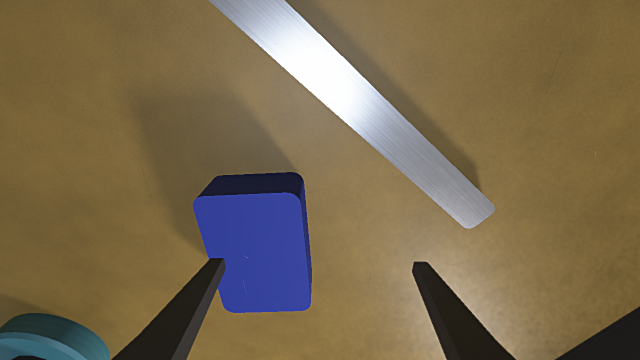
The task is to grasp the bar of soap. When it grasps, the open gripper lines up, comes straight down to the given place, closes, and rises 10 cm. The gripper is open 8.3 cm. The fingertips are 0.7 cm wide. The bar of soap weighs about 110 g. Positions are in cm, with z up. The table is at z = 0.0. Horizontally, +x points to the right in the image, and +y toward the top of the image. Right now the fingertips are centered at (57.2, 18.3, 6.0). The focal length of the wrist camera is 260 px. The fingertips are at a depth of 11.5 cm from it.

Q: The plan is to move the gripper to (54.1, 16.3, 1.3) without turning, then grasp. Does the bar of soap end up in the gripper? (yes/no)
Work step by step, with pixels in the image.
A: Open fingertips: (206, 233) and (336, 235)
Their height above the table: 1.3 cm
Way in: clear.
The fingers overlap it by 1.3 cm from their tips.
Width at the pads: 5.9 cm
Once gripped, the pads press on it head-on.
Weight: about 110 g
Center of mass: (262, 245), 0.9 cm horizontally from the middle of where it's gripped
The pads can hold that.
Answer: yes

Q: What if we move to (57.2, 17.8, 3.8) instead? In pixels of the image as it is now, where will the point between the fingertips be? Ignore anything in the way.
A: (319, 240)

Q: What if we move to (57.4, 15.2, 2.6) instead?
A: (323, 261)

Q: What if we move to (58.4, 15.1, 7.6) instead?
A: (347, 344)

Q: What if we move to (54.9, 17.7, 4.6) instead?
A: (273, 251)
